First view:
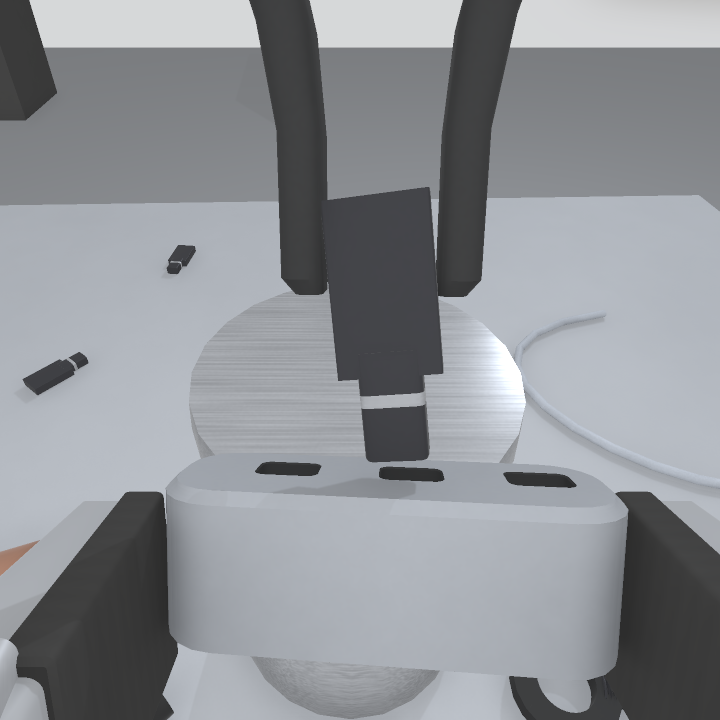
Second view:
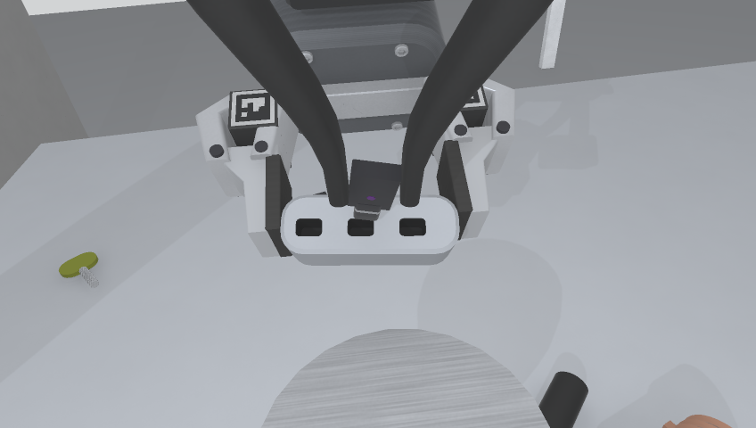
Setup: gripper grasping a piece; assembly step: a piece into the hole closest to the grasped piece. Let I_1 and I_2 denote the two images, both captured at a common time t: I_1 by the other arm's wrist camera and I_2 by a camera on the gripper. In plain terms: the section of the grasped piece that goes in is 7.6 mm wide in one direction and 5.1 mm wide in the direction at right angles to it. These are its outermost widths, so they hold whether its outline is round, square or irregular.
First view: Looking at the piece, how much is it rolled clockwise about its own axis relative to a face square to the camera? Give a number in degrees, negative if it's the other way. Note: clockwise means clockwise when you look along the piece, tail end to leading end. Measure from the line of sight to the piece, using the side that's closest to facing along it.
6
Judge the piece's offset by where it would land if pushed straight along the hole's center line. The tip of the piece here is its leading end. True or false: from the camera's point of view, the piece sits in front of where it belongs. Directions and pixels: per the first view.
True
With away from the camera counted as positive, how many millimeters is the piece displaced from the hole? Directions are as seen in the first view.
-3.7 mm
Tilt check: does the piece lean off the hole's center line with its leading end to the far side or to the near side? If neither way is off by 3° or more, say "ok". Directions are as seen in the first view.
ok
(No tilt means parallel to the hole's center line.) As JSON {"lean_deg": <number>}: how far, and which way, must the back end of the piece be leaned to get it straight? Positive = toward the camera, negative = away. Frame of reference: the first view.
{"lean_deg": -2}
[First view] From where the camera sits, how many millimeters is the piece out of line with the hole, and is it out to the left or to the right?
1.7 mm, to the left
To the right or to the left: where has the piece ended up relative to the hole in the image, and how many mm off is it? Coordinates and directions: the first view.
To the left, 1.7 mm
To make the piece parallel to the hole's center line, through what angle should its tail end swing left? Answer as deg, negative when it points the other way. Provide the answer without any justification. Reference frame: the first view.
-6
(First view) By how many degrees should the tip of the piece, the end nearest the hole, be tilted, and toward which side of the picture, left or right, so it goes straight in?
6° to the left
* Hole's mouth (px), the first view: (411, 473)
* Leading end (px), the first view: (398, 455)
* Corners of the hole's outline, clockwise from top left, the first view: (381, 466), (440, 469), (443, 481), (380, 478)
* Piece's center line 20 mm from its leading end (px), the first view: (384, 291)
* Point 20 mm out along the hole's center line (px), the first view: (415, 318)
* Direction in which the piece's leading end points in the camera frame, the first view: [0.10, 0.99, 0.13]
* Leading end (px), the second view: (366, 212)
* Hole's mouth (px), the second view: (360, 227)
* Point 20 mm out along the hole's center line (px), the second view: (358, 207)
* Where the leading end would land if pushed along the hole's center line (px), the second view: (366, 215)
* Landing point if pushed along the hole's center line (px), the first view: (397, 482)
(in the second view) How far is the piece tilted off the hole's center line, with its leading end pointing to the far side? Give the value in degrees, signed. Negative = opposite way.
-1
